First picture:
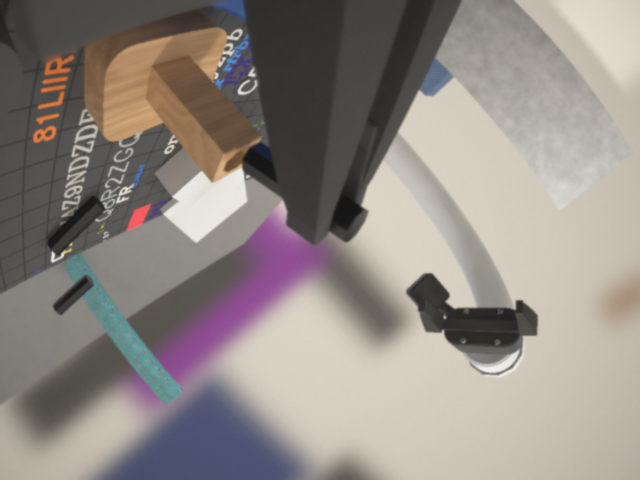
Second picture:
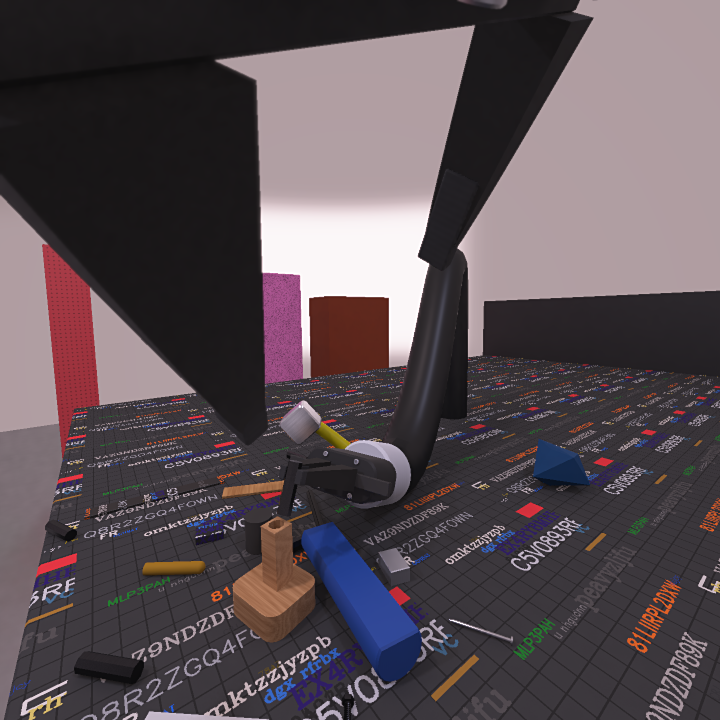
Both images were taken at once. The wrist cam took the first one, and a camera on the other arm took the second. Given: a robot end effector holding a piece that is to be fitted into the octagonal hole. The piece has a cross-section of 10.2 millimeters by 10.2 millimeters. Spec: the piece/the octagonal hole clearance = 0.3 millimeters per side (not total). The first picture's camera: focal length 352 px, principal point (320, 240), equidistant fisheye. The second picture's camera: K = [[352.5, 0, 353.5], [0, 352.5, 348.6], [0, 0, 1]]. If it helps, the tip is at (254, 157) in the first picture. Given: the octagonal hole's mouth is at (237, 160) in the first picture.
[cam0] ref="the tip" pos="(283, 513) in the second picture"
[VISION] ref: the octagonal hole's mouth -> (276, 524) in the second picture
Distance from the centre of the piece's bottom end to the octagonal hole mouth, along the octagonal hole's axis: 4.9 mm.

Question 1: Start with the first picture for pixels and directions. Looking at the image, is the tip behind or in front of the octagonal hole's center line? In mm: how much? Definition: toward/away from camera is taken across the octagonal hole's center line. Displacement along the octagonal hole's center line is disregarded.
5.2 mm in front

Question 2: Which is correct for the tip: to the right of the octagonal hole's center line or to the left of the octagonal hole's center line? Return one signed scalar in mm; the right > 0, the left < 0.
4.6

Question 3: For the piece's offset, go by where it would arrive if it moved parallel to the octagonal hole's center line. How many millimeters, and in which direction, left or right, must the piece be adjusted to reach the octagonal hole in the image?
4.6 mm, left

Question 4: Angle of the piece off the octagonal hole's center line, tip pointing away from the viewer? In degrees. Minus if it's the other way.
18
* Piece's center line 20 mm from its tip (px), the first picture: (303, 190)
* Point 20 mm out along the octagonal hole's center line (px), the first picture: (276, 206)
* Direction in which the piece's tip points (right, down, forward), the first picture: [-0.77, -0.56, 0.31]
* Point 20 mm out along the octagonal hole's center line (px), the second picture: (275, 498)
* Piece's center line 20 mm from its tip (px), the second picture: (290, 486)
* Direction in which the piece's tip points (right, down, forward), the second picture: [-0.20, 0.96, -0.21]
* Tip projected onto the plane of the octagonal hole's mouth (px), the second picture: (284, 520)
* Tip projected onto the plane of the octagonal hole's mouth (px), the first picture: (244, 146)
